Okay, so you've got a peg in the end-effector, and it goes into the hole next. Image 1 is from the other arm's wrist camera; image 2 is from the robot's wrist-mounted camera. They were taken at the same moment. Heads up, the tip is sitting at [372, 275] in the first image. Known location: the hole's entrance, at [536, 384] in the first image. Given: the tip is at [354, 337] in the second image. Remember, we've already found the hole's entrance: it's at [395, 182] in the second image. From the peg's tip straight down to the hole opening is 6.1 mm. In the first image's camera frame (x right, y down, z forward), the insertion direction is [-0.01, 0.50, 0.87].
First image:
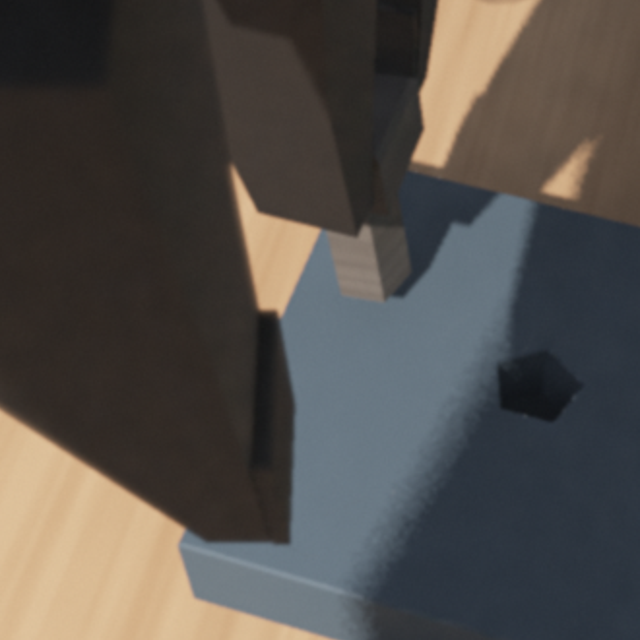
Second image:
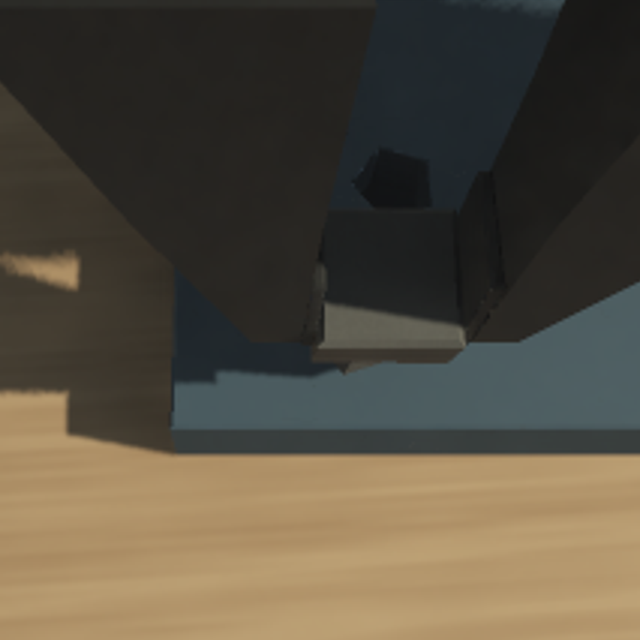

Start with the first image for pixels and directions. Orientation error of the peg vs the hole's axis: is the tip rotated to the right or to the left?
Right
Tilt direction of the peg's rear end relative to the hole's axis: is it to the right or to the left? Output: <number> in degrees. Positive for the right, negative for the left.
-7.3
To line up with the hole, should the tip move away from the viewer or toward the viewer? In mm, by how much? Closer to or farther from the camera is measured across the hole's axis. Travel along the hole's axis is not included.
18.2 mm toward
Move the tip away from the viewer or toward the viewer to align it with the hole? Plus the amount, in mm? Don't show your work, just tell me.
18.2 mm toward
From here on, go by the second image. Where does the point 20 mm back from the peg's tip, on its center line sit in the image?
[369, 310]
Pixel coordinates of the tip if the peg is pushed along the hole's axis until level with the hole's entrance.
[350, 348]
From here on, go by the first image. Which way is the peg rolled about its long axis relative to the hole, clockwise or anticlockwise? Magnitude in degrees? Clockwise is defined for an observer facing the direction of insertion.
0.0°
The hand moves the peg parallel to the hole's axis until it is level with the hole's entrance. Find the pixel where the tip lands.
[373, 295]
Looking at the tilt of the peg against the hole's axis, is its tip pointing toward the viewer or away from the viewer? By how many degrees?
1.6° toward
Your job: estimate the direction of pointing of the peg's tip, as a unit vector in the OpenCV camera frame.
[0.11, 0.53, 0.84]
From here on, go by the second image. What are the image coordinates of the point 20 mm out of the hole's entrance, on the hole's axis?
[411, 128]
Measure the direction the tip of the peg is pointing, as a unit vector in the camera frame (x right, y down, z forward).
[0.00, 0.25, 0.97]
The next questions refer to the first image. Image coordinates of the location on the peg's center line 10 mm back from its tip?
[365, 238]
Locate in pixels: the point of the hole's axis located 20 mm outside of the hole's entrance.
[548, 319]
